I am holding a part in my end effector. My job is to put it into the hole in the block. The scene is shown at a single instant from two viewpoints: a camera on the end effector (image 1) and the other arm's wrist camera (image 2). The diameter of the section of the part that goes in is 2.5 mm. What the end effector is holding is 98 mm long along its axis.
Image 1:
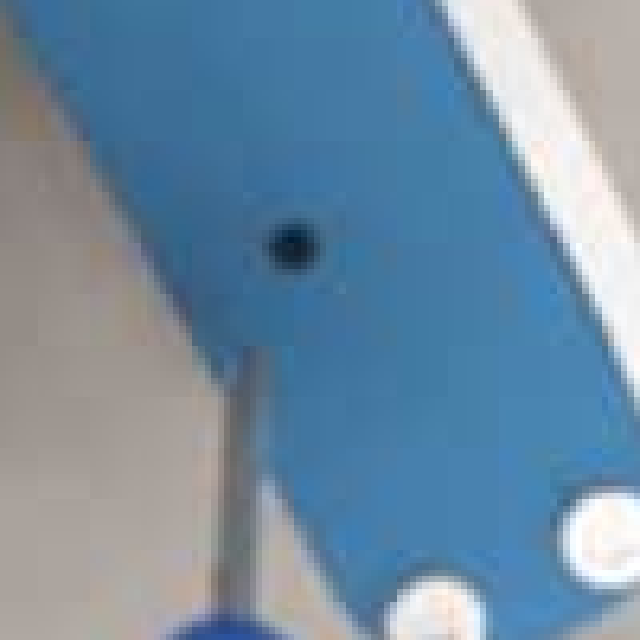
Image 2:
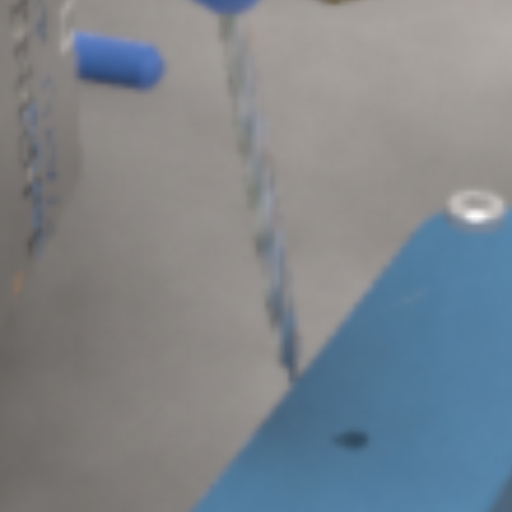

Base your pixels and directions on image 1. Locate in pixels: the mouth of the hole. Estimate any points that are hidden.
(293,247)

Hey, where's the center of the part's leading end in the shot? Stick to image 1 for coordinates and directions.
(249,347)

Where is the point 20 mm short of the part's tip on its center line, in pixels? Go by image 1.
(239,503)

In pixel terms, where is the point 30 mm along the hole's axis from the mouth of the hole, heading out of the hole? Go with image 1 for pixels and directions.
(284,368)

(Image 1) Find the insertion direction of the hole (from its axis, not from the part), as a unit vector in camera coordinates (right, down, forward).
[0.00, -0.26, 0.96]

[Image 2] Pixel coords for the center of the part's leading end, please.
(292,382)

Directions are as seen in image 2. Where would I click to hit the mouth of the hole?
(352,438)

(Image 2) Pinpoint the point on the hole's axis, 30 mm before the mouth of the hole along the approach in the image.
(363,127)

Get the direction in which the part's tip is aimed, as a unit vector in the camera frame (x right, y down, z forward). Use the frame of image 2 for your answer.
[0.05, 0.71, 0.70]

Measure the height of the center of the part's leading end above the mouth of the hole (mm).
6.5

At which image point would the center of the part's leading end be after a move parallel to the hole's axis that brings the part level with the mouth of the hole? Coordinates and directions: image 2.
(291,444)

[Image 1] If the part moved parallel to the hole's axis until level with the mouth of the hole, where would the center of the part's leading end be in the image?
(252,322)

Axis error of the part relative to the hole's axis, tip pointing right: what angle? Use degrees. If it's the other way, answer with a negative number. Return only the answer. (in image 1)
0

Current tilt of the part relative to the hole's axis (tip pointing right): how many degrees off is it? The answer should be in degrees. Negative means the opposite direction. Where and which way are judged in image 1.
0

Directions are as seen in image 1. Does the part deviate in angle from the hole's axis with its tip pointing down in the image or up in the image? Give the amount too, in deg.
11 degrees up

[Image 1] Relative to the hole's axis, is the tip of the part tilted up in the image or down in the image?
Up

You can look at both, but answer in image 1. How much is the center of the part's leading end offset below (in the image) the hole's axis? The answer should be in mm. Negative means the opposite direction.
5.0

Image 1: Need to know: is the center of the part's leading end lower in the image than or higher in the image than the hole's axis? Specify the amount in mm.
5.0 mm lower

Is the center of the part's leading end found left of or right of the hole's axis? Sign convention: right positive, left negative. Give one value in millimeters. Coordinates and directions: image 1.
-2.7

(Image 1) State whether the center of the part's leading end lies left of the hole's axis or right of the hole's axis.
Left
